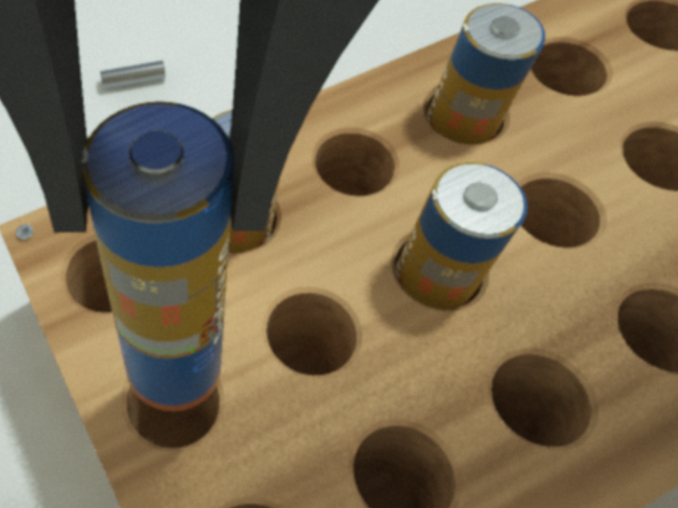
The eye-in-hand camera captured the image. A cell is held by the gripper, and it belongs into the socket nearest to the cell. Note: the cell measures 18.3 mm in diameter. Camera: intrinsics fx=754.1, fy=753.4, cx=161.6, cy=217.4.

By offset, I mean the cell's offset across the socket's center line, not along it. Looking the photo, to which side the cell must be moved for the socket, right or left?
Left
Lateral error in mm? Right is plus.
0.7 mm
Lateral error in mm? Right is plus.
0.7 mm
